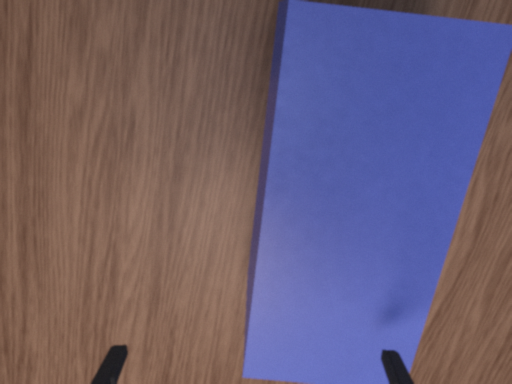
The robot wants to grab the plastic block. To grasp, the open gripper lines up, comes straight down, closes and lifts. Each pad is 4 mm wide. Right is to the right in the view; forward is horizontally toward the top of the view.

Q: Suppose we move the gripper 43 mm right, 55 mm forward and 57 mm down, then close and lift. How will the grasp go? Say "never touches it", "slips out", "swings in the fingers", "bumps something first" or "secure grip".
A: secure grip
